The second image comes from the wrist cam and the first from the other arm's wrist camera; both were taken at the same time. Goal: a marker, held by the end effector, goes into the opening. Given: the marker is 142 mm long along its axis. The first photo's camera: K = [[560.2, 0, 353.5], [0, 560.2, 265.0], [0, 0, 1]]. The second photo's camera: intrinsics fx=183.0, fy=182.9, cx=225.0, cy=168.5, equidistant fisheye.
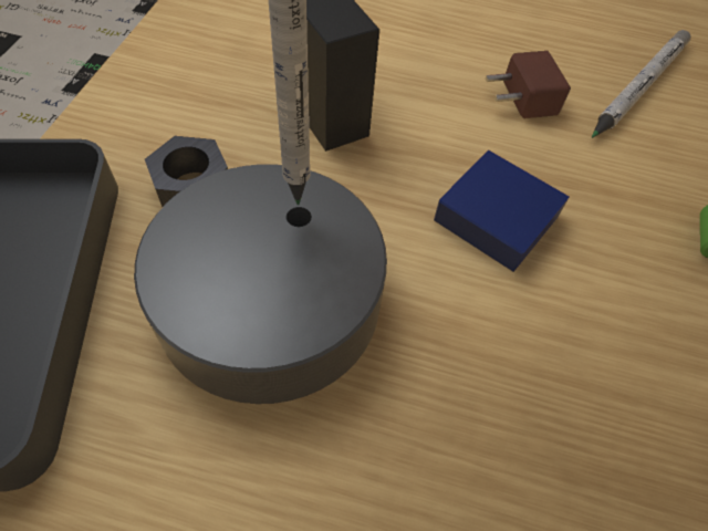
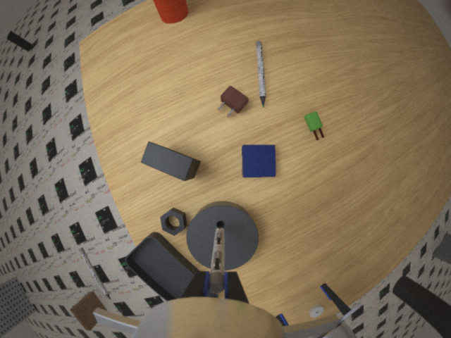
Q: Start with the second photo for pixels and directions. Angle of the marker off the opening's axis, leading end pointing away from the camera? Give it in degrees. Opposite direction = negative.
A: 0
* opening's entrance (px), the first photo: (298, 216)
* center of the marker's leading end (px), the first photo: (298, 204)
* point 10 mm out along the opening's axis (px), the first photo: (298, 202)
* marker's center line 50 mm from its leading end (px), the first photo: (293, 119)
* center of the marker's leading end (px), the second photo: (220, 226)
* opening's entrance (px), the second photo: (220, 224)
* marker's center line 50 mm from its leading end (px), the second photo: (219, 240)
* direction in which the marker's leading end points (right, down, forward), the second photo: [-0.01, -0.01, 1.00]
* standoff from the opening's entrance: 9 mm
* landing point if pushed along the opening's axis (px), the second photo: (220, 224)
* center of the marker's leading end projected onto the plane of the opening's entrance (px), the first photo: (298, 216)
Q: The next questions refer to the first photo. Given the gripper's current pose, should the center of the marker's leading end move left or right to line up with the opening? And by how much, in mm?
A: 0 mm
